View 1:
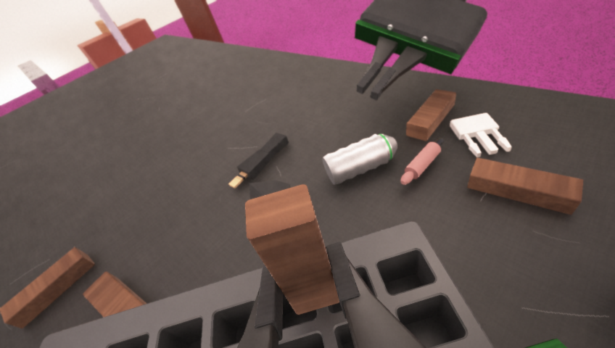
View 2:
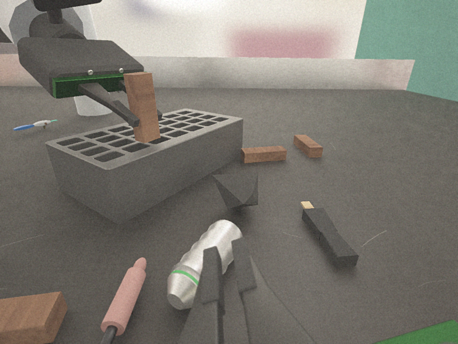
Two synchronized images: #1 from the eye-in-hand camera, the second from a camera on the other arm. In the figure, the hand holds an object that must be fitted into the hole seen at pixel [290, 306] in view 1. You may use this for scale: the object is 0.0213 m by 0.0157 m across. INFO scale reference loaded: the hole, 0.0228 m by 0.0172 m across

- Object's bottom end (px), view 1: x=314, y=291
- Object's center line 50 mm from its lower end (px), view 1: x=288, y=233
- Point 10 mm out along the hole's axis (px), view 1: x=284, y=298
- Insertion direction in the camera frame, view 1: [0.23, 0.68, 0.69]
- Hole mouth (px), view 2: x=158, y=139
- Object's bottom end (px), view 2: x=148, y=138
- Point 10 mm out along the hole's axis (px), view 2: x=157, y=130
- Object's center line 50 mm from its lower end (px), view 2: x=140, y=88
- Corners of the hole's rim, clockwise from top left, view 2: x=144, y=141, x=160, y=135, x=171, y=138, x=155, y=144
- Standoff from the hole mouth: 5 mm
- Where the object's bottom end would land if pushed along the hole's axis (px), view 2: x=148, y=143
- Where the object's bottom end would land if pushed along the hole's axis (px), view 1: x=317, y=295

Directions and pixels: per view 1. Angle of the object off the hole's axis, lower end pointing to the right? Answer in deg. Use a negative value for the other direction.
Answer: -2

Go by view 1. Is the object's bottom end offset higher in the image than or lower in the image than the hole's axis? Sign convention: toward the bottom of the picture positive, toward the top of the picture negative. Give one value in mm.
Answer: -4

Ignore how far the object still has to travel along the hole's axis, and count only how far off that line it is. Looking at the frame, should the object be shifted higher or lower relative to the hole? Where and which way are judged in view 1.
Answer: Lower

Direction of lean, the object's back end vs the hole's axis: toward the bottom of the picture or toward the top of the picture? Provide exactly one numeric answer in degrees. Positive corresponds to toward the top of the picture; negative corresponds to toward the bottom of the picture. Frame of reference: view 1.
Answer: 1

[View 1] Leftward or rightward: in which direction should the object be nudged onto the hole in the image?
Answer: Leftward

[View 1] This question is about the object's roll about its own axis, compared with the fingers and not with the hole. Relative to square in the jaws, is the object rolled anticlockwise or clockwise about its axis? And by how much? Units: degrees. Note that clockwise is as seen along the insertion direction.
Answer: 0 degrees

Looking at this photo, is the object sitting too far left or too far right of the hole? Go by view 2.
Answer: It's sitting too far left.
